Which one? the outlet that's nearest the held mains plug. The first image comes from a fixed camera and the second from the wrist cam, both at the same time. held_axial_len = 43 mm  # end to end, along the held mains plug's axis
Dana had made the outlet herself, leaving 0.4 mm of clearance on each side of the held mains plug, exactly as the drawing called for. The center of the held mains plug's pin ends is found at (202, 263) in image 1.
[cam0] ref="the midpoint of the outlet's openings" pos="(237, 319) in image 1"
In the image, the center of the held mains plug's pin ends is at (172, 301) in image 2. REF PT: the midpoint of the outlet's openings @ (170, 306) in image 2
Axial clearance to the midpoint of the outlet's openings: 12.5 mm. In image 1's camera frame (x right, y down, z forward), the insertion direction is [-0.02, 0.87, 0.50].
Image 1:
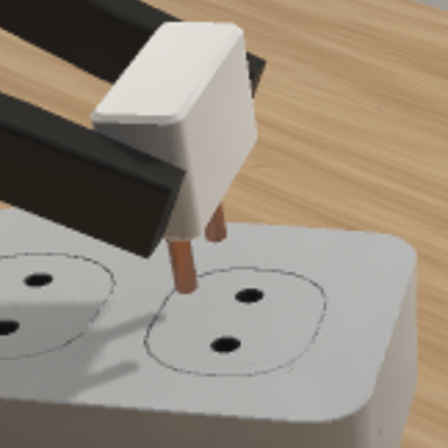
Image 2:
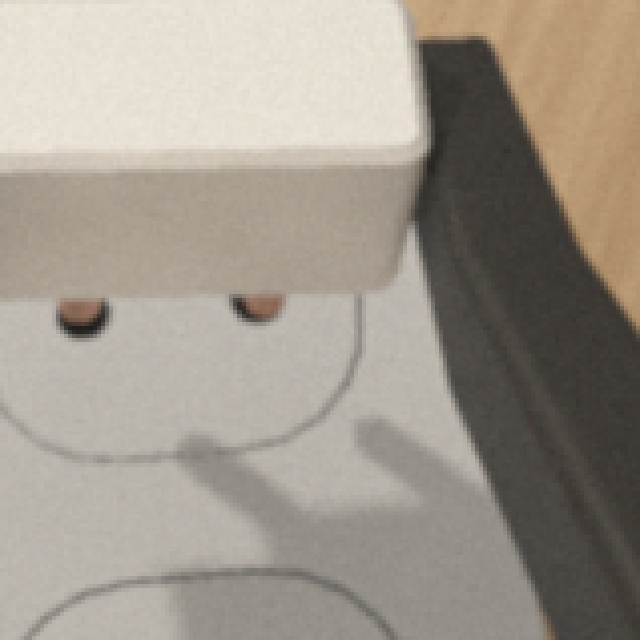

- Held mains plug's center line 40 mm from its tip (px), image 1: (171, 81)
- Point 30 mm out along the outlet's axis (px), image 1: (228, 186)
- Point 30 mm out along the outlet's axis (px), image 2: (161, 152)
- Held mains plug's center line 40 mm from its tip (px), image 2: (186, 91)
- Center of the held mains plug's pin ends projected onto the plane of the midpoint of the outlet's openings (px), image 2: (175, 361)
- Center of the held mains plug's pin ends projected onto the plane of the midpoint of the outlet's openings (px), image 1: (206, 317)
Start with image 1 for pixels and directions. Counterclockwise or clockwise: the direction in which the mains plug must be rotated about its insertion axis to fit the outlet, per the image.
counterclockwise
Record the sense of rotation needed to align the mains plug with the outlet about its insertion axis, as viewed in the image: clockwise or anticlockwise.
anticlockwise
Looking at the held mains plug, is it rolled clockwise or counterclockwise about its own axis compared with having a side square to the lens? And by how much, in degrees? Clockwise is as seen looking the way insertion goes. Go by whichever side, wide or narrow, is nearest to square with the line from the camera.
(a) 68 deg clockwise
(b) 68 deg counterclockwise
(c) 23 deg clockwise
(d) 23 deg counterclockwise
c
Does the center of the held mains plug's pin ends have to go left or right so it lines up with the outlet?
Right
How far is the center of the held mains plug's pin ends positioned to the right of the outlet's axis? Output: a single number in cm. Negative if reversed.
-0.6
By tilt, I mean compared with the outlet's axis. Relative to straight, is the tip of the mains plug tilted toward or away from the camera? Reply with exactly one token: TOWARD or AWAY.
AWAY
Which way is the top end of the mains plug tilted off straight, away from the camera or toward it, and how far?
Toward the camera, 2 degrees
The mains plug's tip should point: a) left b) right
a
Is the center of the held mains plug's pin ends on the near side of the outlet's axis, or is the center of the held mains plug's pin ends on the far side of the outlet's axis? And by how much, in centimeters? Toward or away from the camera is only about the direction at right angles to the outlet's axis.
Far side, 0.2 cm
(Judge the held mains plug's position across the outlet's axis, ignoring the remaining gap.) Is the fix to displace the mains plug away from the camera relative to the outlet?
No
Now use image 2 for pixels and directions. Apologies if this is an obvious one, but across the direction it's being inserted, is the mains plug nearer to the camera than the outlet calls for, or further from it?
nearer
